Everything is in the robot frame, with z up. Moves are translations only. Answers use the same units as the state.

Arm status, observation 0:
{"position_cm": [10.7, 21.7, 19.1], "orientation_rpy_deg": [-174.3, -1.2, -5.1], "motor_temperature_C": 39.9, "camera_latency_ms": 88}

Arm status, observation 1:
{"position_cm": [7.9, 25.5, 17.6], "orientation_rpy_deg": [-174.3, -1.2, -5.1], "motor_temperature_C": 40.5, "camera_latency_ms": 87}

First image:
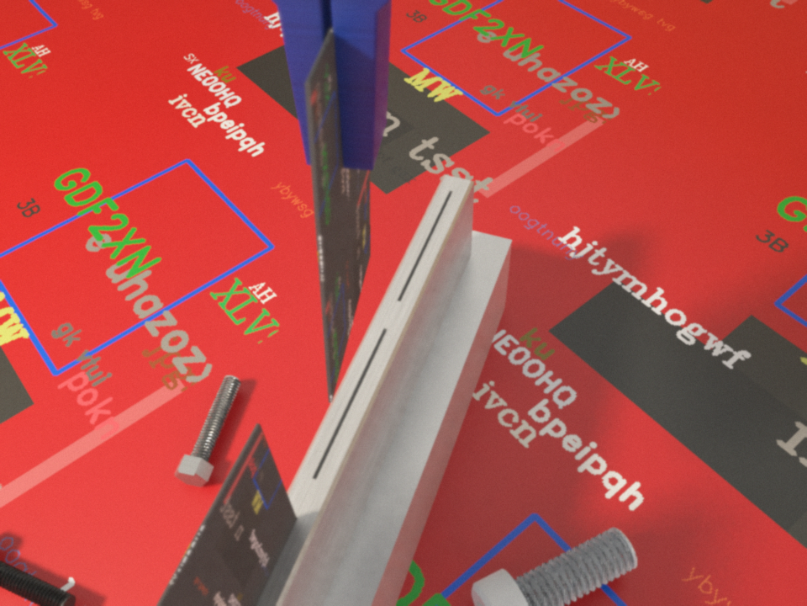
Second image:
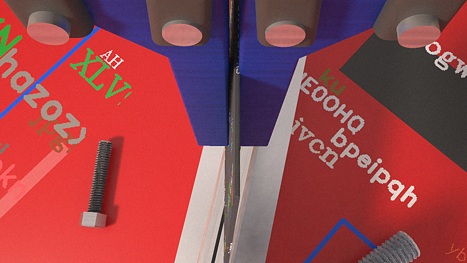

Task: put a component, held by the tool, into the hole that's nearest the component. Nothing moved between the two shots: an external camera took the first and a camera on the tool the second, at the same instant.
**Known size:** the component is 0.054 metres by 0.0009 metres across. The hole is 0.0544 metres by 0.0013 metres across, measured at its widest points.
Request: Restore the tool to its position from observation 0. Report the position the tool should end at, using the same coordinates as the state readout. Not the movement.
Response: [10.7, 21.7, 19.1]
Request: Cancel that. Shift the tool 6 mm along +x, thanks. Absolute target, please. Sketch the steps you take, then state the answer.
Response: Now at [7.9, 25.5, 17.6]
Move by [0.6, 0.0, 0.0]
x: 7.9 + 0.6 = 8.5
y: 25.5 + 0.0 = 25.5
z: 17.6 + 0.0 = 17.6
Answer: [8.5, 25.5, 17.6]
